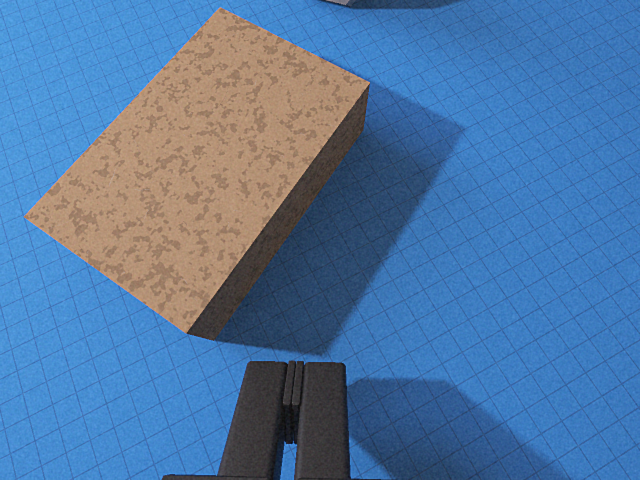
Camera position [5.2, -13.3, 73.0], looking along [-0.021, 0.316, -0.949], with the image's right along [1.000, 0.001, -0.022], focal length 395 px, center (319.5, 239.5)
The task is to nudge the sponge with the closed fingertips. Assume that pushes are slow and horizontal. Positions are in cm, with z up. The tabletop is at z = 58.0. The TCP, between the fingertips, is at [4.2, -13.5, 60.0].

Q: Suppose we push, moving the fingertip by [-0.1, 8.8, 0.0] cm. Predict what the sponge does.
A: It slides, and turns counterclockwise by about 15° (seen from above).

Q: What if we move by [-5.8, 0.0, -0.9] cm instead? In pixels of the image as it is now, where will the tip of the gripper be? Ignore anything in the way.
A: [127, 379]
